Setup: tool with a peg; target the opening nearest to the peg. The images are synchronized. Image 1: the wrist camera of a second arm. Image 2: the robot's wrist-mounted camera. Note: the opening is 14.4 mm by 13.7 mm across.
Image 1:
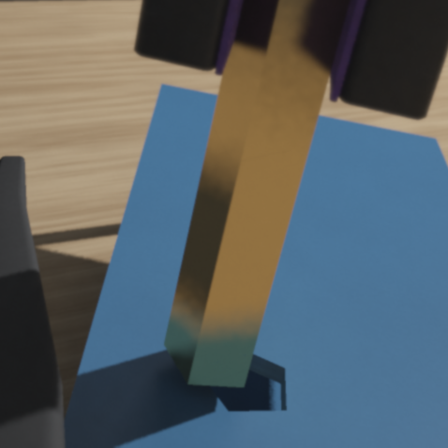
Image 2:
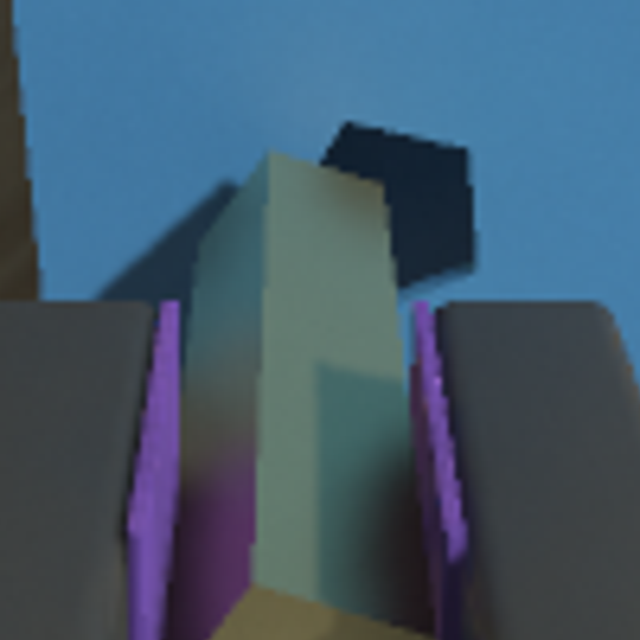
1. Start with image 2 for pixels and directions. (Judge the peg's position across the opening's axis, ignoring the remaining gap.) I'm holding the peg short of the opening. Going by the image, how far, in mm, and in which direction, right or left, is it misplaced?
6 mm, left

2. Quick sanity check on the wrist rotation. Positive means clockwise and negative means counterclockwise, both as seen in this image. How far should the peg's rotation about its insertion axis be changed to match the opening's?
-5°

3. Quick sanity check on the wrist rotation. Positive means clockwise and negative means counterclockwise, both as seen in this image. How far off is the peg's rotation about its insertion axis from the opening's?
5°

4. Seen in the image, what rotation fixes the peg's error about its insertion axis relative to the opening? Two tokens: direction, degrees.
anticlockwise 5

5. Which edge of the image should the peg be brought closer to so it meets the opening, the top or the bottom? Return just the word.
top
